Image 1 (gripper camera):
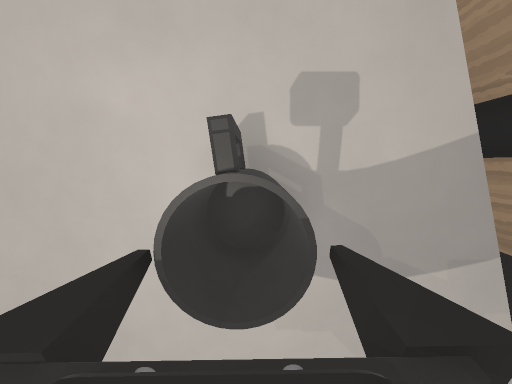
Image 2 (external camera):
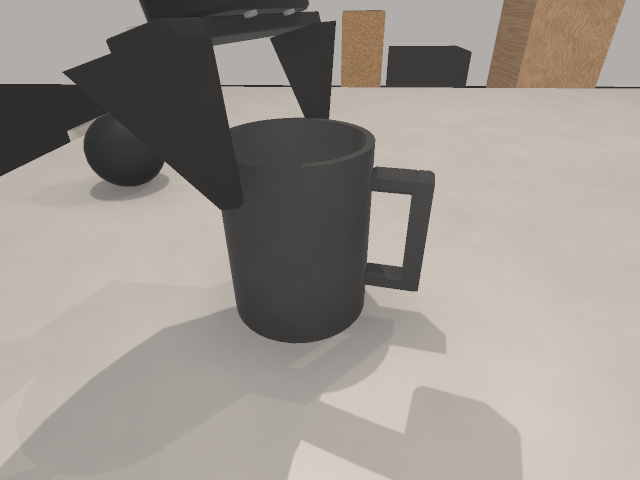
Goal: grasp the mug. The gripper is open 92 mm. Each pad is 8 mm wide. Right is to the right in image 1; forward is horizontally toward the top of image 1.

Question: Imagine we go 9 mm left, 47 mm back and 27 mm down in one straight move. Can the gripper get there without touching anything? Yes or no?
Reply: Yes
